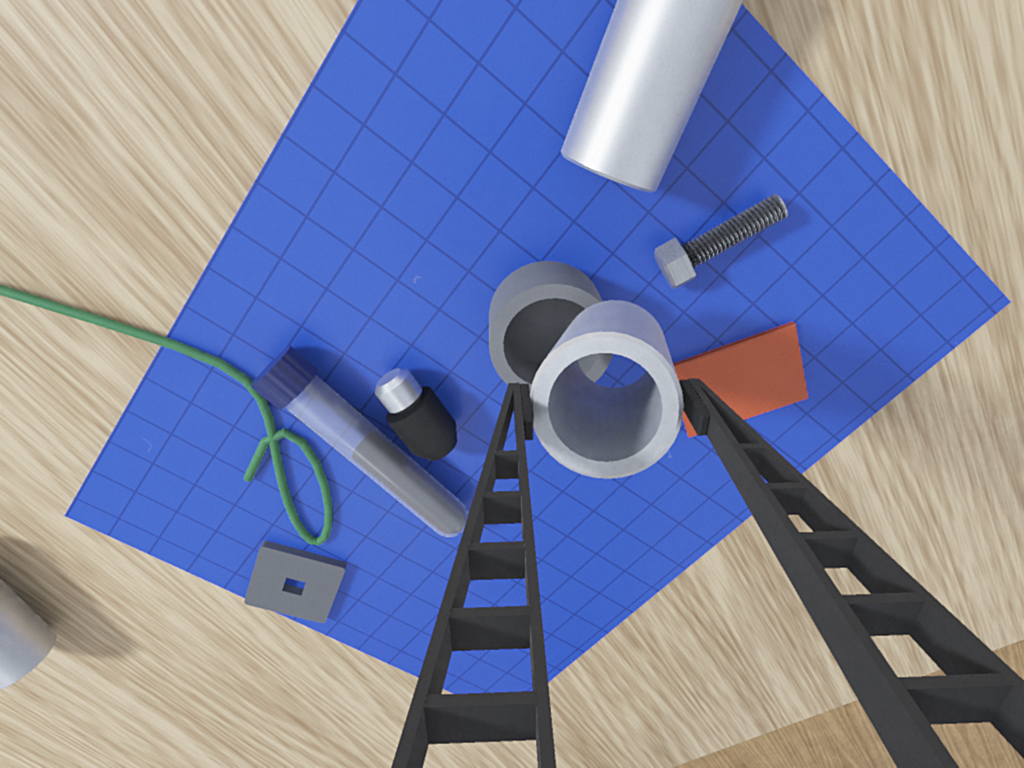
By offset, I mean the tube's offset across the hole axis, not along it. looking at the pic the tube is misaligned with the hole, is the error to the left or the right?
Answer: to the right

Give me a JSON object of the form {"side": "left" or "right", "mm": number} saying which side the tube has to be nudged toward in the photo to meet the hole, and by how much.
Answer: {"side": "left", "mm": 19.1}

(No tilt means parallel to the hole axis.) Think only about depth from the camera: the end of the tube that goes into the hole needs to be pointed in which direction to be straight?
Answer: Toward the camera

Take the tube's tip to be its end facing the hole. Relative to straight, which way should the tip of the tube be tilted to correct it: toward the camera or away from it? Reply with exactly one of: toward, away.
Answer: toward

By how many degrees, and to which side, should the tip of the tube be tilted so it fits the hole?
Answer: 7° to the left
